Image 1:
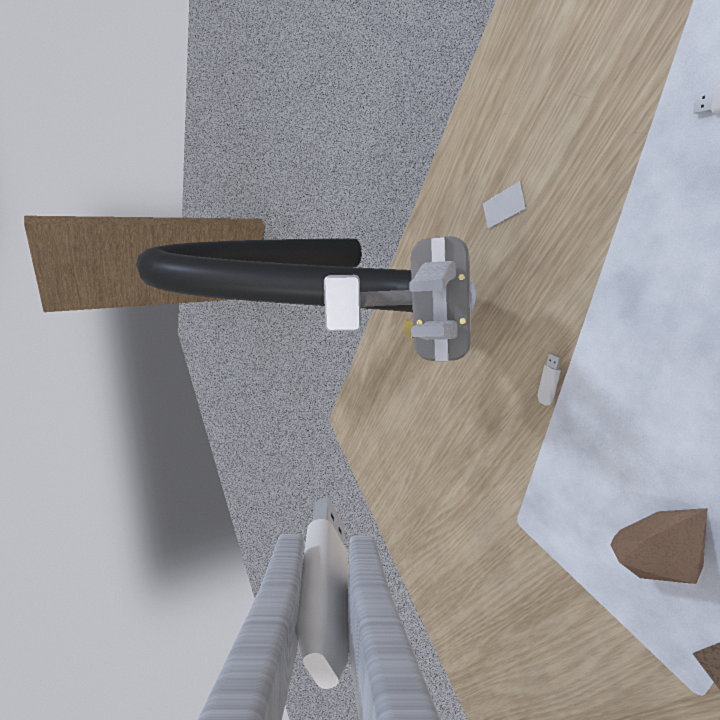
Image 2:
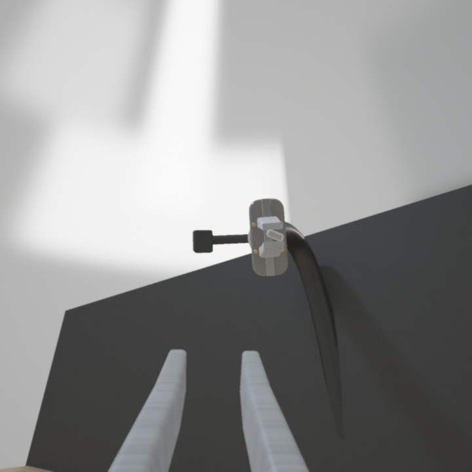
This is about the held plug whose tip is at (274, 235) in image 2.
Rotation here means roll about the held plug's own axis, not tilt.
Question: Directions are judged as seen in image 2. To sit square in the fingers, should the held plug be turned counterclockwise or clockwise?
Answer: Counterclockwise
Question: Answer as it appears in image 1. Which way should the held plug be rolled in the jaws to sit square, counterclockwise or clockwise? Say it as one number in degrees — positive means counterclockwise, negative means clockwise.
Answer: -27
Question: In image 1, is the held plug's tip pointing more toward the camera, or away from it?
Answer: Away
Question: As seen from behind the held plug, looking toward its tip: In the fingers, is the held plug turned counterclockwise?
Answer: Yes
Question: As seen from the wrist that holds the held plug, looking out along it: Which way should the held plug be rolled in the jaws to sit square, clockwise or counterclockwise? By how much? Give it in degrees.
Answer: Clockwise, 27 deg
